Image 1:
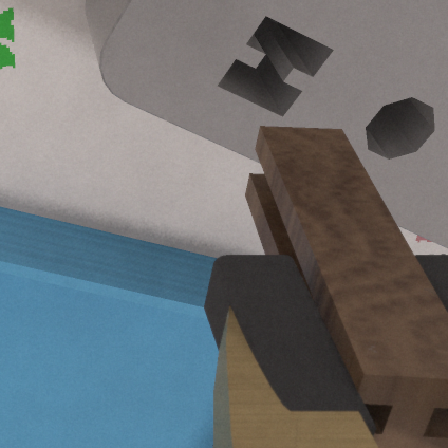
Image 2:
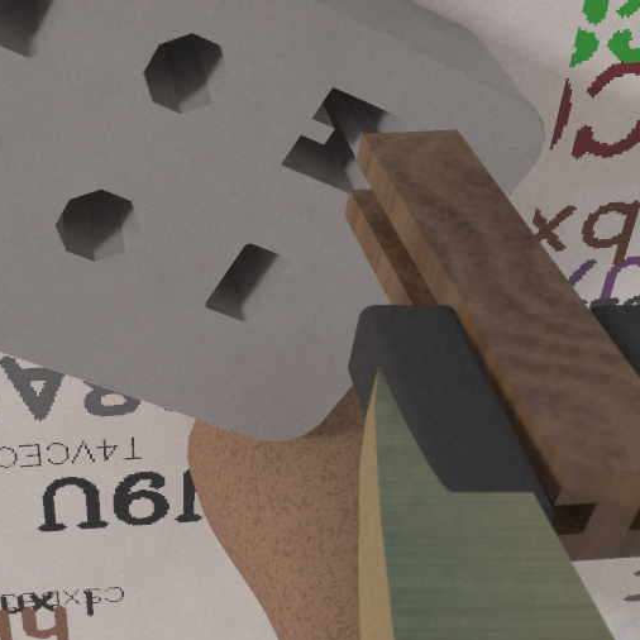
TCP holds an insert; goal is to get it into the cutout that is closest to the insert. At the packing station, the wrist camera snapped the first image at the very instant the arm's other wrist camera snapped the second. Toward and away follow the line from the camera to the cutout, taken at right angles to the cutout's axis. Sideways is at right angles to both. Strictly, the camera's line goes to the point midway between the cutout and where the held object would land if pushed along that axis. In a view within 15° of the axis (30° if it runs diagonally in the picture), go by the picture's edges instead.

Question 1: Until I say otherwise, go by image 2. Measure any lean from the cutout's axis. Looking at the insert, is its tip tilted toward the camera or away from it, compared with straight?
toward
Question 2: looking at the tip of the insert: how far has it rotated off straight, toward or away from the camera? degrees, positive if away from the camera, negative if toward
-3°
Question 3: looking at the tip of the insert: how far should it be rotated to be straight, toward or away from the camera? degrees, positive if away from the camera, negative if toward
+3°
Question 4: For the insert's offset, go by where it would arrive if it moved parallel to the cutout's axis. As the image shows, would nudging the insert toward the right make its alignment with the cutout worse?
Yes
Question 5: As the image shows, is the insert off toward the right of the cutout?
Yes
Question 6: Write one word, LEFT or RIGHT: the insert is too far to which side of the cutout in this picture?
RIGHT
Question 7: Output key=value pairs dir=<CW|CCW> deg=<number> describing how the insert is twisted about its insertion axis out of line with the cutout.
dir=CCW deg=25
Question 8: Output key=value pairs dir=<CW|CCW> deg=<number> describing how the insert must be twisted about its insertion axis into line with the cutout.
dir=CW deg=25
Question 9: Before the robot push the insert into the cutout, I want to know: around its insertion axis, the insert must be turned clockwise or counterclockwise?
Clockwise
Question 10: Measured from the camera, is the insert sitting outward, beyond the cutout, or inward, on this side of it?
Inward
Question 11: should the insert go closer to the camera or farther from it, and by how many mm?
farther from the camera, 4.8 mm
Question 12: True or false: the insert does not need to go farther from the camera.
False
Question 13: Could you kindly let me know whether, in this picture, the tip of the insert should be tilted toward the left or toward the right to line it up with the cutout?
The tip should be tilted toward the right.
